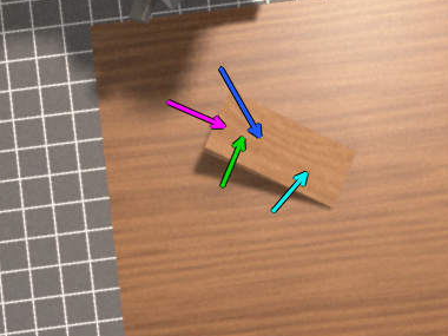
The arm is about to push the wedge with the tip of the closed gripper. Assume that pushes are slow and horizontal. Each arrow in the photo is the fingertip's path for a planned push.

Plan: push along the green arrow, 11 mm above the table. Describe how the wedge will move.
It slides, and turns clockwise by about 25° (seen from above).
